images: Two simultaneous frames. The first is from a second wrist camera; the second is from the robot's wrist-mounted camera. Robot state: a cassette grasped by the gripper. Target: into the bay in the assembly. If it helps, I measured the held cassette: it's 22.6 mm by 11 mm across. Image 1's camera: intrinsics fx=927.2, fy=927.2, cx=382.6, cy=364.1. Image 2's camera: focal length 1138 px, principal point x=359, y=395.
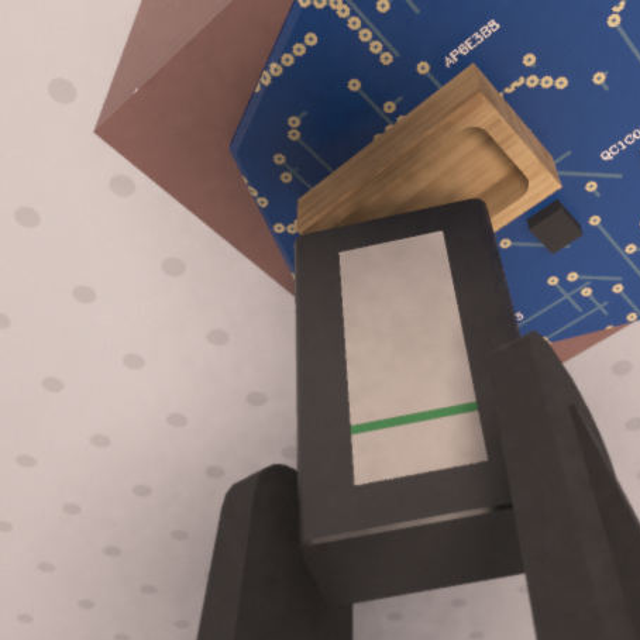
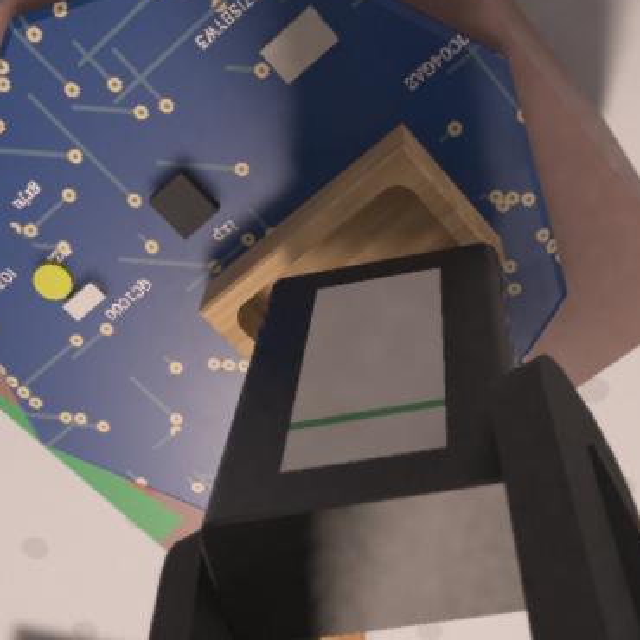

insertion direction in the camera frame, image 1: [-0.04, -0.69, 0.72]
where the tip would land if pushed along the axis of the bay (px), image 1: x=393, y=218
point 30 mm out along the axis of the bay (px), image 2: x=343, y=442
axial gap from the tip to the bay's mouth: 6.8 mm
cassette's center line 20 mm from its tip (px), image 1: x=412, y=373
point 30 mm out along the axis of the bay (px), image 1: x=449, y=384
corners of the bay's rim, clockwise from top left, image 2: x=228, y=315, x=400, y=176, x=475, y=262, x=304, y=391
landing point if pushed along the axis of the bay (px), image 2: x=390, y=281

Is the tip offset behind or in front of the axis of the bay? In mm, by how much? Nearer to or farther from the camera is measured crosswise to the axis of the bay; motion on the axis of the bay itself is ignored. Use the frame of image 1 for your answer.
behind, 0.5 mm

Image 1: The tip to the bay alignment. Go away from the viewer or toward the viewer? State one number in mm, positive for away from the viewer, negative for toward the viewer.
-0.5

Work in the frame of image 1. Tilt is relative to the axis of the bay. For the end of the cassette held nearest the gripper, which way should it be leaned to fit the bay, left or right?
left

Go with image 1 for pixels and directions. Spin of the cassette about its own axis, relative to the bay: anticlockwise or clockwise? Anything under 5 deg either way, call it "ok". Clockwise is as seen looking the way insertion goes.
clockwise

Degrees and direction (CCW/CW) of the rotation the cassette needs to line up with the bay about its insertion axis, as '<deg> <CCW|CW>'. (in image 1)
29 CCW

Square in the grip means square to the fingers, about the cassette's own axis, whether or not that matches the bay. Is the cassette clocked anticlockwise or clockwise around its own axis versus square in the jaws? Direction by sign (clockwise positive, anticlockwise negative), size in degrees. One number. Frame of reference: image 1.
+21
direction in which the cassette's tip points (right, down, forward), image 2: [0.05, -0.48, 0.88]
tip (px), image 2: x=390, y=310
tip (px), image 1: x=396, y=251
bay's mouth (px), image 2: x=350, y=289

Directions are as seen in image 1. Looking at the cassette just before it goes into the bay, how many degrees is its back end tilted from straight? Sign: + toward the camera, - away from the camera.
-2°
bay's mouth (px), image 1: x=427, y=211
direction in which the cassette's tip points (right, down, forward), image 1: [-0.08, -0.71, 0.70]

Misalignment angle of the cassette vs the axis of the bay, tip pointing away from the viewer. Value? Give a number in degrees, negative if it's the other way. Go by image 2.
+2

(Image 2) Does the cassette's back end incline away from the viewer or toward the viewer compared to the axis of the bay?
toward

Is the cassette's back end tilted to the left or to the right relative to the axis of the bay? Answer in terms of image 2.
left

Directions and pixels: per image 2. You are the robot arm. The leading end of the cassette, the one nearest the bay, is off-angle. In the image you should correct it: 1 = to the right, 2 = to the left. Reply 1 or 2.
2
